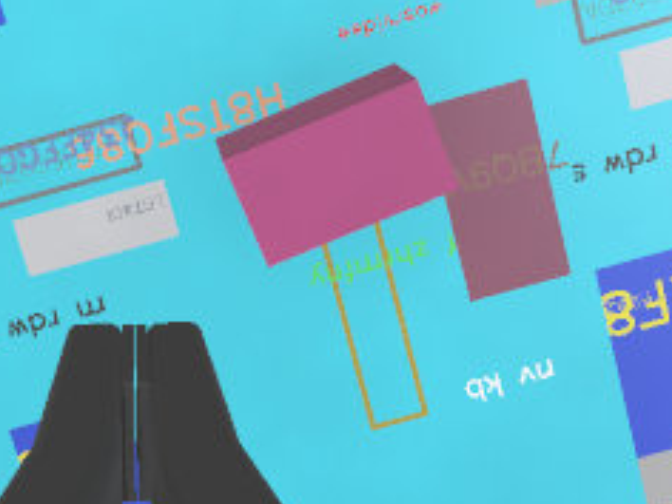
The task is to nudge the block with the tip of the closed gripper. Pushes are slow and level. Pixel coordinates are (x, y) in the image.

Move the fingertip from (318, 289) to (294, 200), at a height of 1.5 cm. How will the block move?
It slides, and turns clockwise by about 25° (seen from above).
